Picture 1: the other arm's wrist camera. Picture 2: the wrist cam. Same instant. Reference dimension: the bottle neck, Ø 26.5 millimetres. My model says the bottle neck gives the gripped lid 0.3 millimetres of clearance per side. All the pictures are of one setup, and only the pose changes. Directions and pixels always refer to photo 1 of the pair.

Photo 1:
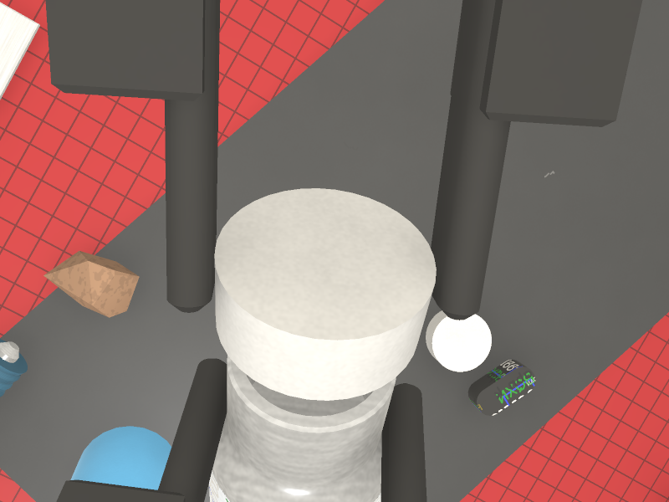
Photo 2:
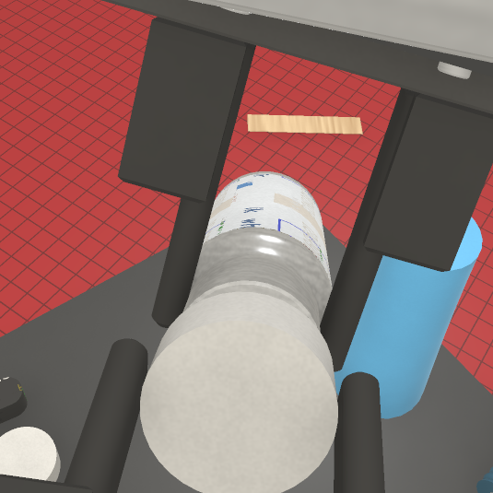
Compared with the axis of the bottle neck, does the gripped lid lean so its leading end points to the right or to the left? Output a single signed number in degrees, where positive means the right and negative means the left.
0

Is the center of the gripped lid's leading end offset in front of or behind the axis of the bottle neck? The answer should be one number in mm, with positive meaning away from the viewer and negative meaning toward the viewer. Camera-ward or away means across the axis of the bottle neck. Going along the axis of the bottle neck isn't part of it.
0.0
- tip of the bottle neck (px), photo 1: (313, 356)

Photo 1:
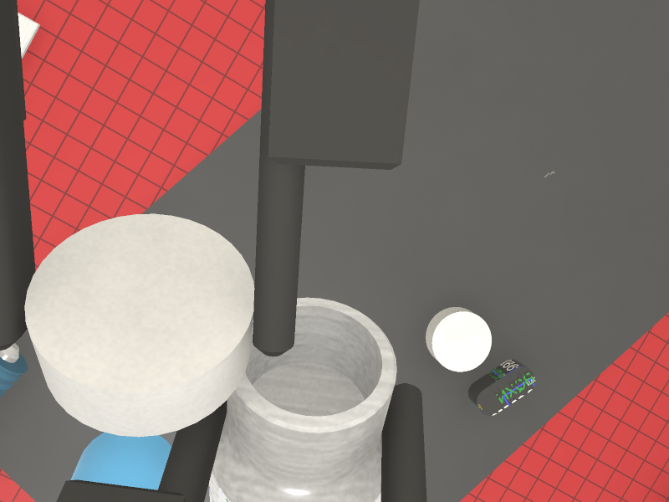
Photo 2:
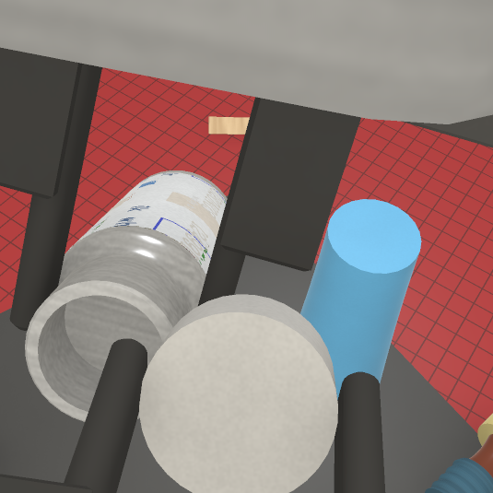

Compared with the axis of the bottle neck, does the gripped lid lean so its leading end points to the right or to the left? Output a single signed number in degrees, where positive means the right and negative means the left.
-2
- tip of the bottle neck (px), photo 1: (313, 356)
